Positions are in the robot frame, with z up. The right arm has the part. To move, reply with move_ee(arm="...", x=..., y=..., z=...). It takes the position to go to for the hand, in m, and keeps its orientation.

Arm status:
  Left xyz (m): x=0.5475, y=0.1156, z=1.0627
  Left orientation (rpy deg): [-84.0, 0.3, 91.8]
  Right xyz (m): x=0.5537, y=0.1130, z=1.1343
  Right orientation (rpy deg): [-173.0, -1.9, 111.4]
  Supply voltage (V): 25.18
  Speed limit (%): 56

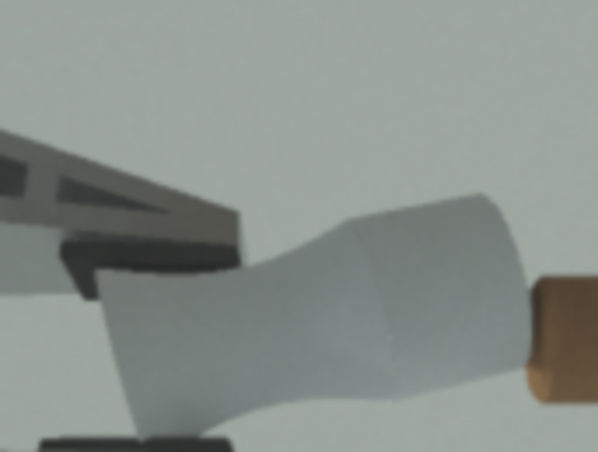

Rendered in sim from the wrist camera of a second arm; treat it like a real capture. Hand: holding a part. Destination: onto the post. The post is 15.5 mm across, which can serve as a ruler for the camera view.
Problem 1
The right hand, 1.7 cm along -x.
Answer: move_ee(arm="right", x=0.5367, y=0.1130, z=1.1343)
